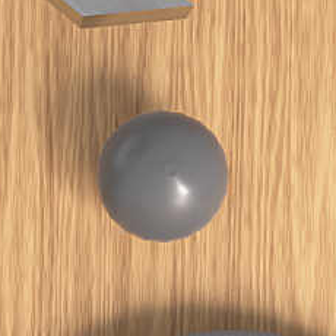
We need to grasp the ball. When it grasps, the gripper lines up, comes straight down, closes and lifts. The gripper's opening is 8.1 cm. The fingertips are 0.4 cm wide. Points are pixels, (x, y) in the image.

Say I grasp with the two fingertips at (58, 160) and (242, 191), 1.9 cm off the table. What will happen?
It's held firmly, and lifts cleanly.
